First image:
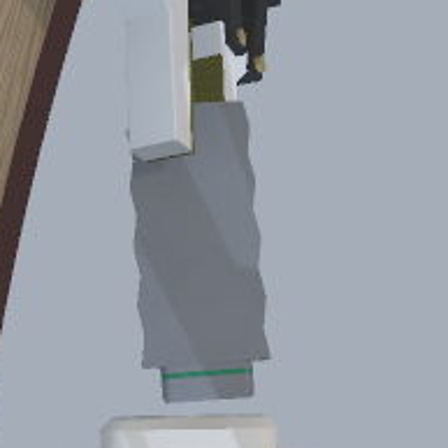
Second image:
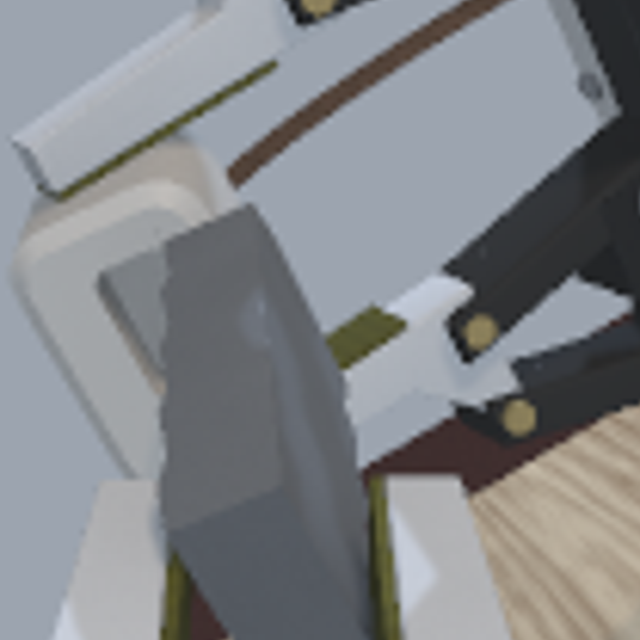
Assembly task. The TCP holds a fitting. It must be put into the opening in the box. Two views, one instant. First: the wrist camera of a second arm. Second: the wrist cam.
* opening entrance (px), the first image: (201, 416)
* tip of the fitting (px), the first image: (208, 399)
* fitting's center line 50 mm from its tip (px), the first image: (190, 165)
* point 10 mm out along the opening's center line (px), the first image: (200, 372)
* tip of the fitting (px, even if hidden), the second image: (254, 286)
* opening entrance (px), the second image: (163, 325)
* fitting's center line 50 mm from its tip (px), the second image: (276, 530)
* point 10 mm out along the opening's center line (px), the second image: (158, 362)
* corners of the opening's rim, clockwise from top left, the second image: (87, 277), (165, 241), (237, 372), (161, 405)
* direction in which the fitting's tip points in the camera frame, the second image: [-0.06, -0.49, 0.87]
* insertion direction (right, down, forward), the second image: [-0.01, -0.46, 0.89]
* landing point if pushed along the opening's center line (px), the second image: (254, 273)
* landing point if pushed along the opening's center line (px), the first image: (209, 418)
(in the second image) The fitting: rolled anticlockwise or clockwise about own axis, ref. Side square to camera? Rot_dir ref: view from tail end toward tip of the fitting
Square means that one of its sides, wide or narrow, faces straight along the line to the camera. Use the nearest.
anticlockwise
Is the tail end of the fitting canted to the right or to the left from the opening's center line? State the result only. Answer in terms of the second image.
right
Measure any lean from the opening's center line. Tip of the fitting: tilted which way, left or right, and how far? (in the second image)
3° to the left
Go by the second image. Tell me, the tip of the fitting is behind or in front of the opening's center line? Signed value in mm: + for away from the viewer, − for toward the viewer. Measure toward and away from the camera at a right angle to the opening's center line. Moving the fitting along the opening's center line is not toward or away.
-7.7
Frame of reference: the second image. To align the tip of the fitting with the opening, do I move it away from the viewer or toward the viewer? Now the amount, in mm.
away, 7.7 mm
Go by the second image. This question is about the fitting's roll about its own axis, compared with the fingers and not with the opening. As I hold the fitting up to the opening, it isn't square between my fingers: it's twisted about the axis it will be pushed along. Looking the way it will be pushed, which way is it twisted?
Counterclockwise
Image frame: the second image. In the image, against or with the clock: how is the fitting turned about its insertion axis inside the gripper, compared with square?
against the clock
